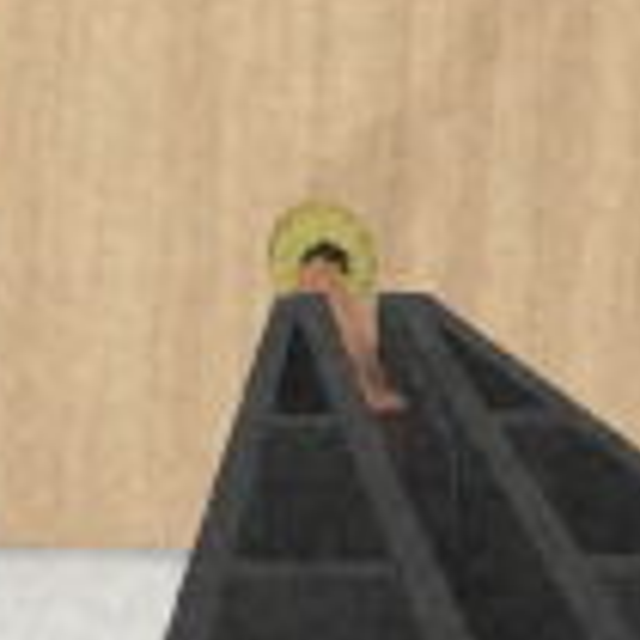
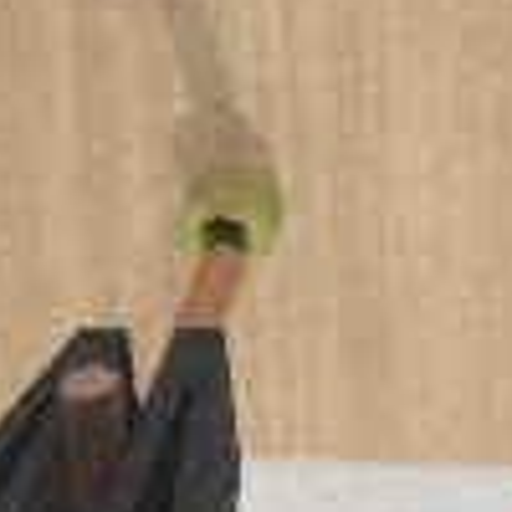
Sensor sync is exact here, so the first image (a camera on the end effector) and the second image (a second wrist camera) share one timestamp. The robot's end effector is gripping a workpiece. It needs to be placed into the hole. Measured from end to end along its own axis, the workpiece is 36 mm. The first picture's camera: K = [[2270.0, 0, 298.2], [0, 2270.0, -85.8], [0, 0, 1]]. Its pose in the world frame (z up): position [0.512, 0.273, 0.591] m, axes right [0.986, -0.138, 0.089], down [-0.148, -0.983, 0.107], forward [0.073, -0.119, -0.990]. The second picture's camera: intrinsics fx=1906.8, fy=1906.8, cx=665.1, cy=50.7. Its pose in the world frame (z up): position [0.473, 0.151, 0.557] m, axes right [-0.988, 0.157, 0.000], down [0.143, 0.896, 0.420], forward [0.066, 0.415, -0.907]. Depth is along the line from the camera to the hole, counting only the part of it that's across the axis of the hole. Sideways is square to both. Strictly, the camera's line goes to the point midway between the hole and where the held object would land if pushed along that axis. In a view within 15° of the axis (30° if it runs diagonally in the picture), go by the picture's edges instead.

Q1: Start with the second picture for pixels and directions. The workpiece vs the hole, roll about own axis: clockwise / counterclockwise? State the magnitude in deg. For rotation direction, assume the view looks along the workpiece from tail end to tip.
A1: Hard to tell from this view: somewhere between 19° clockwise and 11° counterclockwise. I'd look again from closer, or from another side.
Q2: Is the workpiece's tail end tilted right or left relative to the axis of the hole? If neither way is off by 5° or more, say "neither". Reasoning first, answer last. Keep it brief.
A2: Tip at (226, 260)
10 mm back along its center line: (198, 328)
If it were straight, that would be at (198, 328)
The difference has a component of 0.6 px left
At about 13.2 px/mm, that's 0.6 / 13.2 = 0.0 mm
Its tail end leans asin(0.0 / 10) = 0° that way
Answer: neither
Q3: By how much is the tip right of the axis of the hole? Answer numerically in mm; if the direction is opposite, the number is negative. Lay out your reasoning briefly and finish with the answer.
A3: Tip at (226, 260), hole at (223, 238)
Gap along the axis ≈ 3.5 mm
Pushed straight in, it lands at (234, 238)
Its miss has a component of 10.7 px right
Scale that way ≈ 12.18 px/mm
Offset = 10.7 / 12.18 = 0.9 mm
Answer: +0.9
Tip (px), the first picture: (317, 279)
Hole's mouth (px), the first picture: (325, 267)
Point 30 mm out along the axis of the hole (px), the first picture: (372, 389)
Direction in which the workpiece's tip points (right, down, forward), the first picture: [-0.09, -0.11, 0.99]
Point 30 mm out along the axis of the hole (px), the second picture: (132, 460)
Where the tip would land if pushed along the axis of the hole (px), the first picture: (313, 267)
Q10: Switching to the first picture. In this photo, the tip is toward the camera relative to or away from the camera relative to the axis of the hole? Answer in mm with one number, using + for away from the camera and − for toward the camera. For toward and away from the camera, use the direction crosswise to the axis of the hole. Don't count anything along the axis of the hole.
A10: -0.4
